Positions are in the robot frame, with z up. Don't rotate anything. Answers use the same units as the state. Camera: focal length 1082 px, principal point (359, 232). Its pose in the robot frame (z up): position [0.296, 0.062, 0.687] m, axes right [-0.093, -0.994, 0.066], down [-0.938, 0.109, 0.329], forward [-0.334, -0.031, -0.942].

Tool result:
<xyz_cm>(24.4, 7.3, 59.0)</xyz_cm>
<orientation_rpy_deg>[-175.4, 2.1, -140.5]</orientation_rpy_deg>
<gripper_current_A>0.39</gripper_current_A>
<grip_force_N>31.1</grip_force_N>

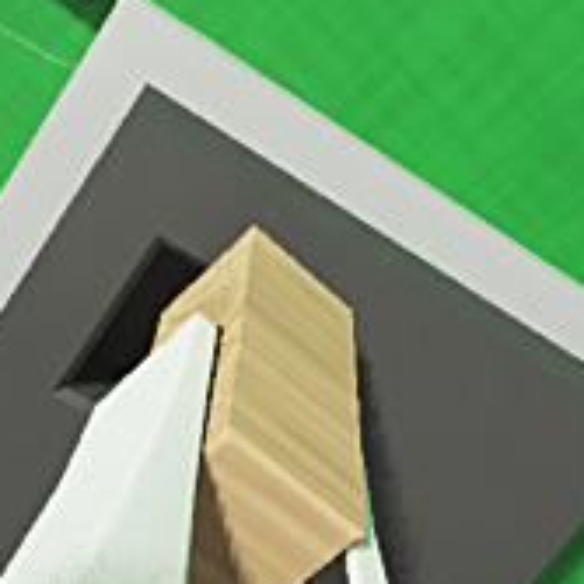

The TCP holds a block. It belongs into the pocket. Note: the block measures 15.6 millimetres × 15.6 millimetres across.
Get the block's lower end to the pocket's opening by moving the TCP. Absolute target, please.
(23.4, 8.3, 58.2)
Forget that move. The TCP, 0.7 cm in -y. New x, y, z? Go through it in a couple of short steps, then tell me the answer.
Now at (24.4, 7.3, 59.0)
Move by (0.0, -0.7, 0.0)
x: 24.4 + 0.0 = 24.4
y: 7.3 - 0.7 = 6.6
z: 59.0 + 0.0 = 59.0
So: (24.4, 6.6, 59.0)
